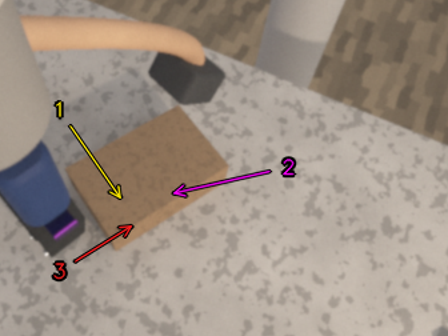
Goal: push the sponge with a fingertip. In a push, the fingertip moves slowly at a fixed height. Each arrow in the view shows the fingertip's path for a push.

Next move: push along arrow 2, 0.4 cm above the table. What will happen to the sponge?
It slides, and turns clockwise by about 15° (seen from above).

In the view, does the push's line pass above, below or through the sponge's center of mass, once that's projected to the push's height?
Below it

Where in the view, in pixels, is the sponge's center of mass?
(148, 175)

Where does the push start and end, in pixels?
From (269, 171) to (174, 193)
